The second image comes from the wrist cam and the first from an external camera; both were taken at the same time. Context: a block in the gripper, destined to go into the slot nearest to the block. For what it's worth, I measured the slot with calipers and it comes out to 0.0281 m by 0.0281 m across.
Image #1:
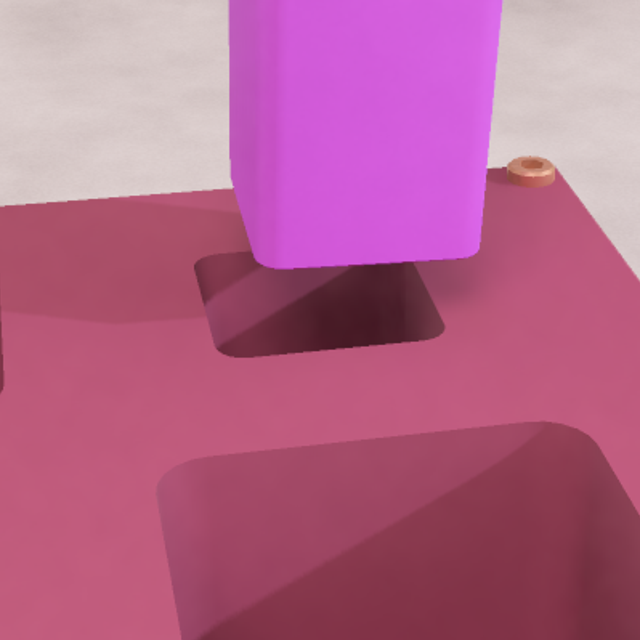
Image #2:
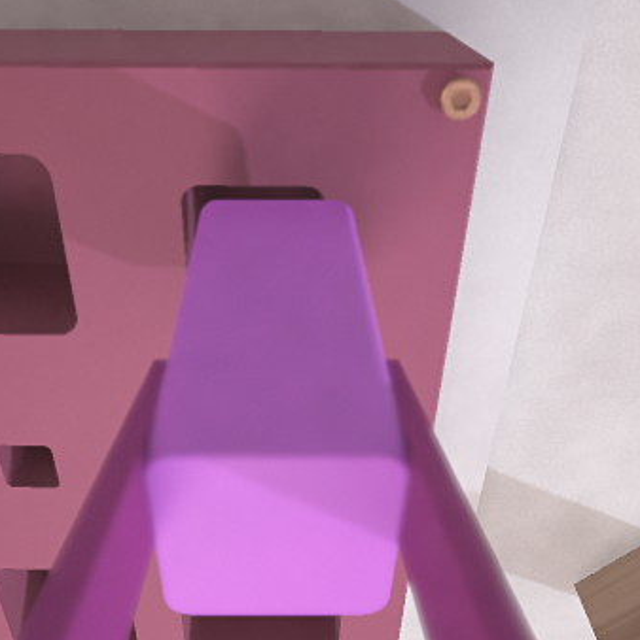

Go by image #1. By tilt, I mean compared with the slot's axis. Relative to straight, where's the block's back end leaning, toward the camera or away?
It's leaning toward the camera.
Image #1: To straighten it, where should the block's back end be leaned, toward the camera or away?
It should be leaned away from the camera.
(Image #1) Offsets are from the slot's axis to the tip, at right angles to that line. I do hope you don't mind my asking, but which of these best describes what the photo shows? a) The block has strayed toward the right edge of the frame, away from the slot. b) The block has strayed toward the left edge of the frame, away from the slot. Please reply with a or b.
a
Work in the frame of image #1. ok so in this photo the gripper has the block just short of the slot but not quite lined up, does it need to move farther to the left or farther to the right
farther to the left
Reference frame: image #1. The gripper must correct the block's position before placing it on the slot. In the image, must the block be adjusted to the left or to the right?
To the left
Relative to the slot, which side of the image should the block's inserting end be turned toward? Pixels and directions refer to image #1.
Right
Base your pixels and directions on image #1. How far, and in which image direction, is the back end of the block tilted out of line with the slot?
2° to the right
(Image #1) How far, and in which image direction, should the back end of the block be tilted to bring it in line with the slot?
2° to the left
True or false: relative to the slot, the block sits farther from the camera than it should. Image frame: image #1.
True
